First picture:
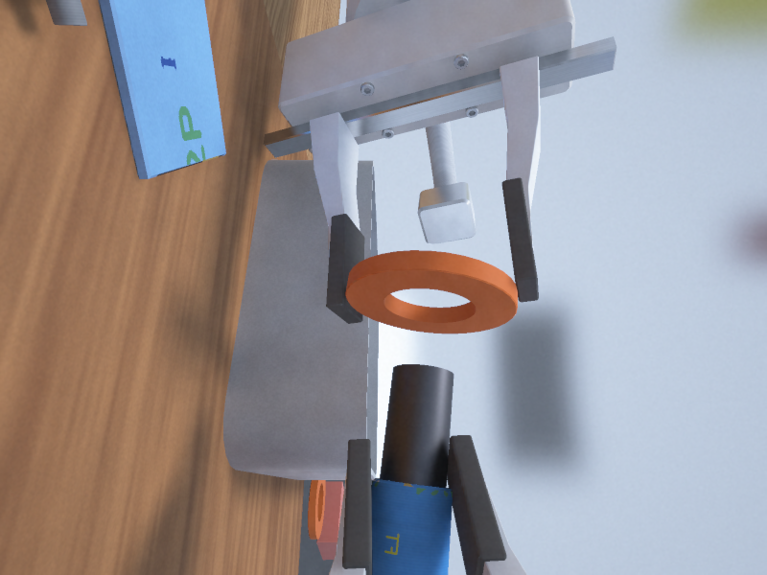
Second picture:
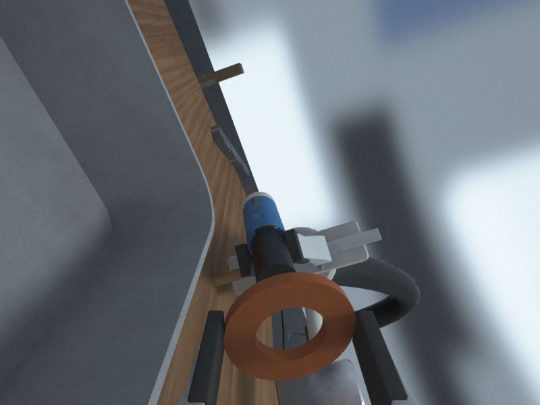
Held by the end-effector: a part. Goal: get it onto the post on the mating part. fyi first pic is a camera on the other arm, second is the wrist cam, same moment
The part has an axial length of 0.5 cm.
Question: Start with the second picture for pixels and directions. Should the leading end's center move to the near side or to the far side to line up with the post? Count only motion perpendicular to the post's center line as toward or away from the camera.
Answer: near side
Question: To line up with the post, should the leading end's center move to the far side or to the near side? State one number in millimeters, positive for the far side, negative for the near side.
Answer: -7
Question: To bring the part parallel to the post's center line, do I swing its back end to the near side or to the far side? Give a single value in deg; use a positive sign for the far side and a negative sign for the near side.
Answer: 0
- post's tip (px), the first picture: (423, 371)
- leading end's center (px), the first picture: (429, 307)
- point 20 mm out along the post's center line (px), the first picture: (429, 308)
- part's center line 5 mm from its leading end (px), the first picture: (430, 291)
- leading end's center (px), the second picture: (289, 324)
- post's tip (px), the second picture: (277, 281)
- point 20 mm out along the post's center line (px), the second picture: (285, 316)
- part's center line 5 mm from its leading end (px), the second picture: (291, 334)
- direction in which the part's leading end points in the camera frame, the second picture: [-0.15, -0.42, 0.90]
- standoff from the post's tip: 17 mm
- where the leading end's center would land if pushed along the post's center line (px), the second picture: (281, 293)
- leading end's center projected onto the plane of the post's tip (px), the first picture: (423, 366)
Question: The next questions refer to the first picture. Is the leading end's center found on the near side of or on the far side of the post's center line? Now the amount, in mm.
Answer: 7 mm to the near side
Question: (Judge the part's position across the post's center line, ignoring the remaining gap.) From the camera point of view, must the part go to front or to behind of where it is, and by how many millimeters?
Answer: To behind, 7 mm
